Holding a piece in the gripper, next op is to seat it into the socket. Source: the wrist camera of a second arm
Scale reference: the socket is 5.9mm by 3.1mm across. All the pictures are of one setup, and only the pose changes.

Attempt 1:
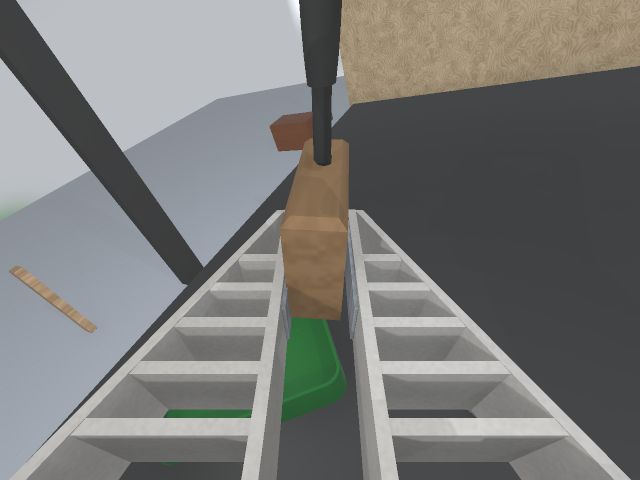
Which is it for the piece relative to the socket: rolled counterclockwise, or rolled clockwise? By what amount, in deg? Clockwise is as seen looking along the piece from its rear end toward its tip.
Clockwise, 16°

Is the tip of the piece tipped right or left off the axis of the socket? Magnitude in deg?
Right, 1°

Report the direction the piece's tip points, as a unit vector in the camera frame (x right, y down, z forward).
[0.01, 0.78, 0.63]

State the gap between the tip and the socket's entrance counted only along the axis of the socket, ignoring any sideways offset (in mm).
1.7 mm

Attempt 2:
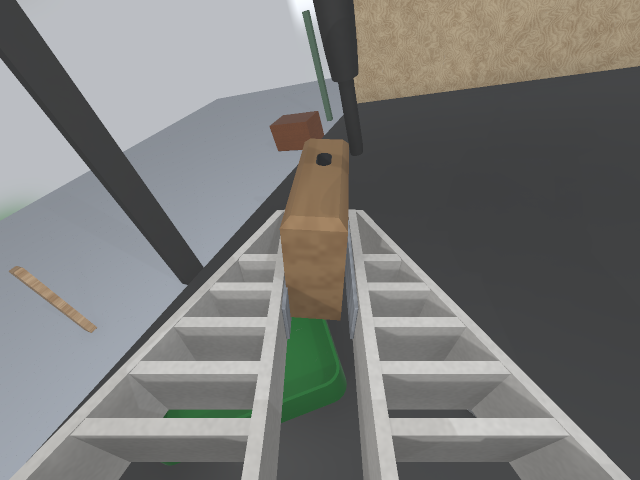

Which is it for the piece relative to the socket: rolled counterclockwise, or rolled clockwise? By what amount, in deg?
Clockwise, 2°

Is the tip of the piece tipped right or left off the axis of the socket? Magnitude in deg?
Right, 13°

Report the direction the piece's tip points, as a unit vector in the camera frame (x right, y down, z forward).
[0.23, 0.74, 0.63]

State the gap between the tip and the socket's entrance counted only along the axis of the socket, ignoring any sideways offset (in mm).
3.0 mm

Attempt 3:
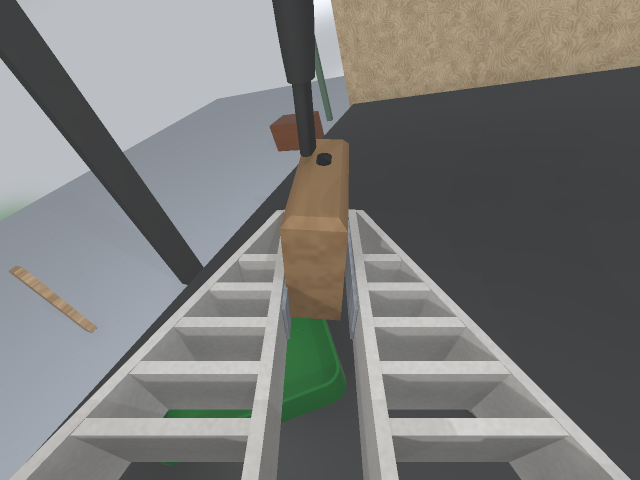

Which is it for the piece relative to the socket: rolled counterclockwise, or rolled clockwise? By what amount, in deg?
Clockwise, 11°

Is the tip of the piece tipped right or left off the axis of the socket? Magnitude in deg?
Right, 4°

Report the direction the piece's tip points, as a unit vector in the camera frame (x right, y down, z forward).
[0.07, 0.76, 0.65]

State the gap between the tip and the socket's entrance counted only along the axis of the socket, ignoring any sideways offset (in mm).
1.9 mm

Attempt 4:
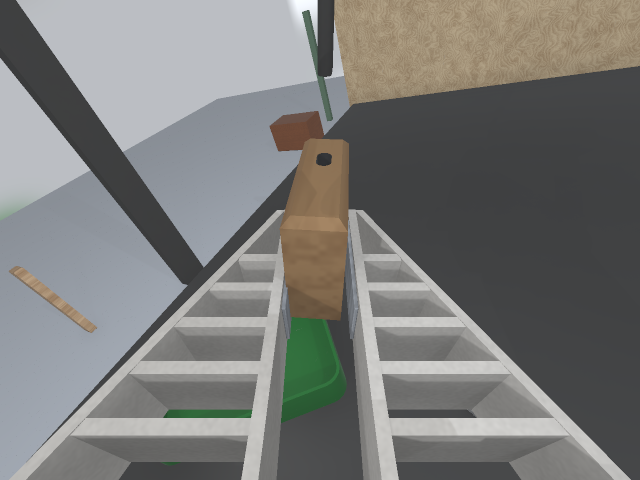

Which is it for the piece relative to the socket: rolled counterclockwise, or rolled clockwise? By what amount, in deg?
0°

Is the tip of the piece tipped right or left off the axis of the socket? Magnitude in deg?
0°

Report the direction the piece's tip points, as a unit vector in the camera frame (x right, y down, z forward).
[0.00, 0.76, 0.65]

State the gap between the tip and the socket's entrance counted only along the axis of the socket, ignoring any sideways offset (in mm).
15.5 mm

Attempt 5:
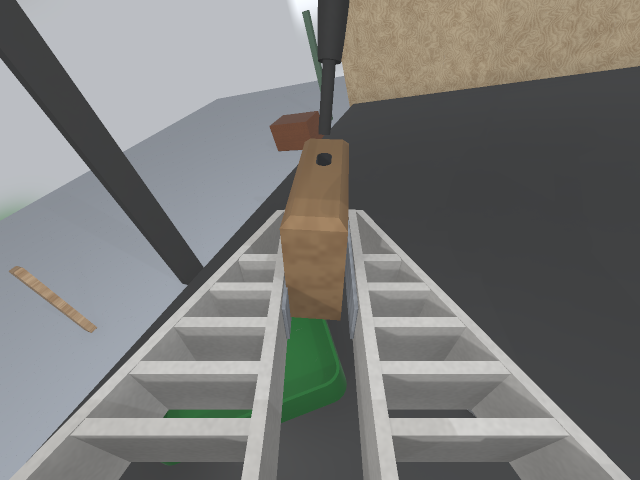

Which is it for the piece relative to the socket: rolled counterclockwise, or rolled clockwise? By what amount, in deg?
0°

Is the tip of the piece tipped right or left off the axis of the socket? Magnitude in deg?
Left, 3°

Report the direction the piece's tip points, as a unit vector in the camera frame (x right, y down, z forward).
[-0.07, 0.92, 0.39]

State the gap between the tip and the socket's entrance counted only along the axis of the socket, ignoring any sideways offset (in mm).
3.5 mm

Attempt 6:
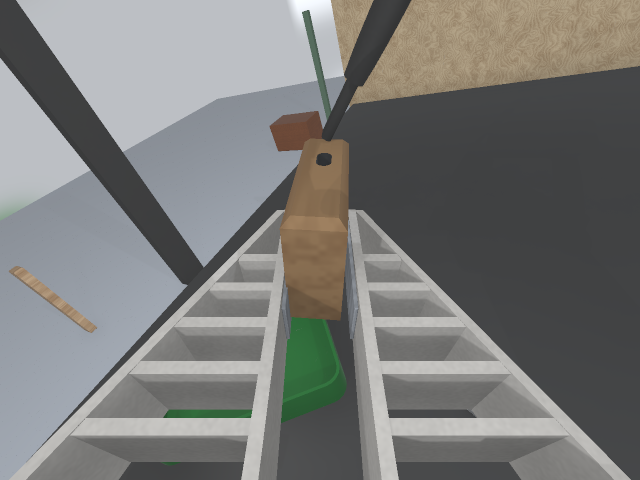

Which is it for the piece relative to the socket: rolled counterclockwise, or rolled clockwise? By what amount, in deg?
Counterclockwise, 1°

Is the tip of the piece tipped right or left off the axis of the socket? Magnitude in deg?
Left, 24°

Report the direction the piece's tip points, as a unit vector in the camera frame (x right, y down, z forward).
[-0.41, 0.66, 0.63]

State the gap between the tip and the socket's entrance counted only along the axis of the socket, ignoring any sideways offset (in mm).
0.6 mm

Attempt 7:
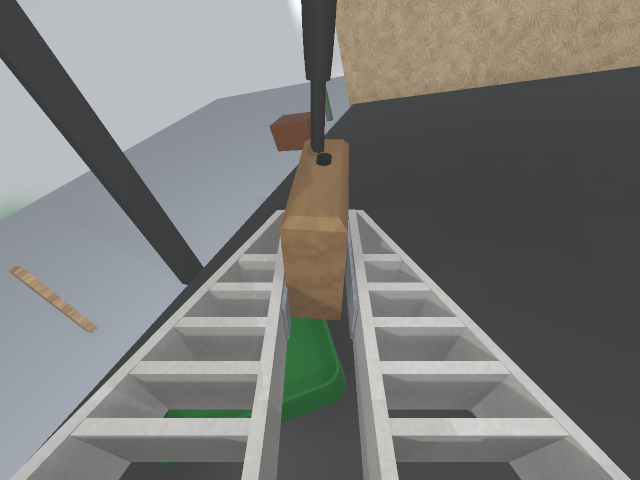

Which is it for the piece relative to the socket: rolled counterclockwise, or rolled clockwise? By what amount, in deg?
Counterclockwise, 14°

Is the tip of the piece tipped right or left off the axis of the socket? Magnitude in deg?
Left, 1°

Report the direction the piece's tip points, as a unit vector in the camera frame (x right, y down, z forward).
[-0.02, 0.82, 0.58]

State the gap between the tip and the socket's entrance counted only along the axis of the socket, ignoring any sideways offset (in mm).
0.8 mm

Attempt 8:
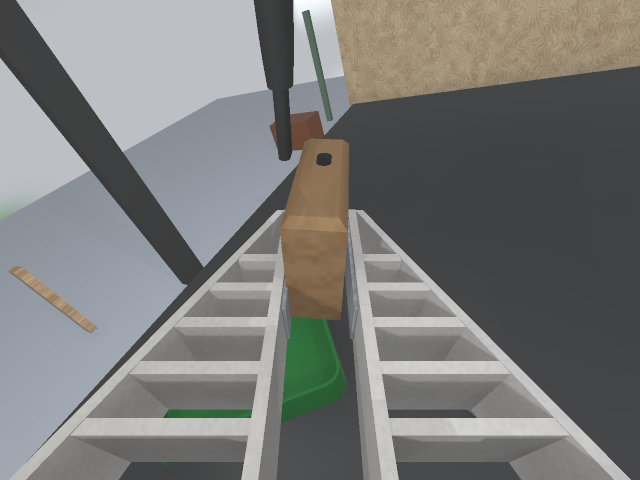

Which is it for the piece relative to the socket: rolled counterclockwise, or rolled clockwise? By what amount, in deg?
Counterclockwise, 1°

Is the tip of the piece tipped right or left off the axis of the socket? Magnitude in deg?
0°

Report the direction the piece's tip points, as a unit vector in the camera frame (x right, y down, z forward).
[0.00, 0.76, 0.66]

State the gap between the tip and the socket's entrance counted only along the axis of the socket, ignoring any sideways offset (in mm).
0.7 mm
